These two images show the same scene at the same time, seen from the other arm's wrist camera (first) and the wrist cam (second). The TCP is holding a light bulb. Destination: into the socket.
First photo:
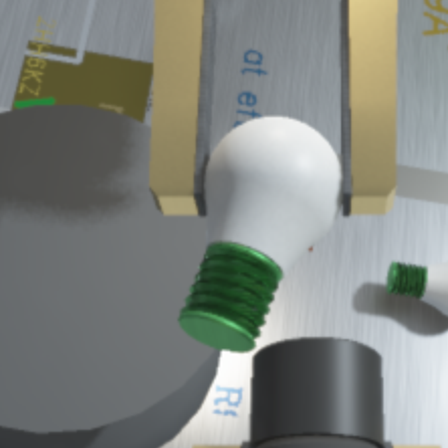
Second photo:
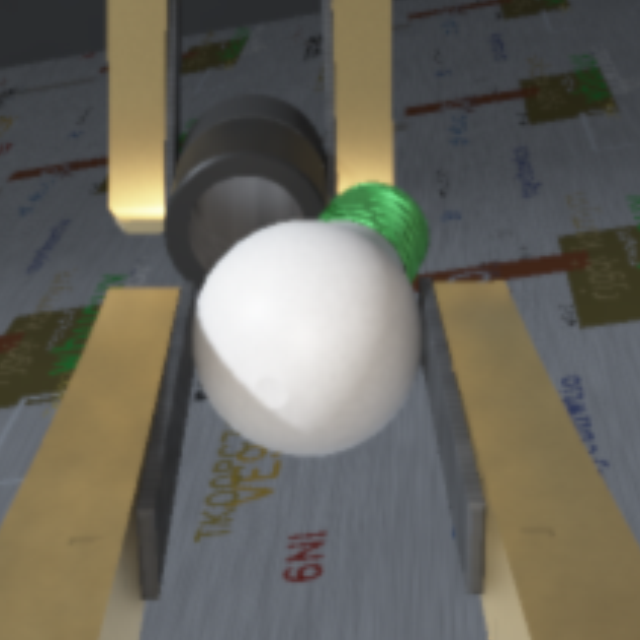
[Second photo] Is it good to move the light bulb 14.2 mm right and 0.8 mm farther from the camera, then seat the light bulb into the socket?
No. That move goes the wrong way. Swing the light bulb's rear end 18° right, pivoting on its leading end. Move the light bulb 14.2 mm left and 0.8 mm farther from the camera. Then guide it straight in.
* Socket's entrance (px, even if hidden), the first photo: (316, 358)
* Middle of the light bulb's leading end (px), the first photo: (215, 336)
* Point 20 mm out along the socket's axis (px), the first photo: (316, 230)
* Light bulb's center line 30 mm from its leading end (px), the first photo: (284, 162)
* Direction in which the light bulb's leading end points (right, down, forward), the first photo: [-0.31, 0.88, -0.37]
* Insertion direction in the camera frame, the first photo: [0.00, 0.93, -0.37]
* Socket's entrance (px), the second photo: (247, 231)
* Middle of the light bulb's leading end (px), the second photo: (377, 231)
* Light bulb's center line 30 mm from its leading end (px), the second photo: (291, 361)
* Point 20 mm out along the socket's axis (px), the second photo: (239, 309)
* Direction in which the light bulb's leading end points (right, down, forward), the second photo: [0.30, -0.31, 0.90]
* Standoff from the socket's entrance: 3.0 mm
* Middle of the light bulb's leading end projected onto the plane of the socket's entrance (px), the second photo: (376, 221)
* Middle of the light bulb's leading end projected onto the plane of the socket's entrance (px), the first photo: (214, 356)

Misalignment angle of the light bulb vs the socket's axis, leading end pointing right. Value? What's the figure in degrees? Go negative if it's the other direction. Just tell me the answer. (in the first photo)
-18

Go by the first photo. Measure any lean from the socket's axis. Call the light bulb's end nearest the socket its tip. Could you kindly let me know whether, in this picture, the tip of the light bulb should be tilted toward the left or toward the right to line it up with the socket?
The tip should be tilted toward the right.

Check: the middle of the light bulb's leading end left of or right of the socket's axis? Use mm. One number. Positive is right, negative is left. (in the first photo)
-14.2

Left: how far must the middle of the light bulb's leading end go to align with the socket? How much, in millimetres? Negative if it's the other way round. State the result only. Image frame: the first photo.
-14.2
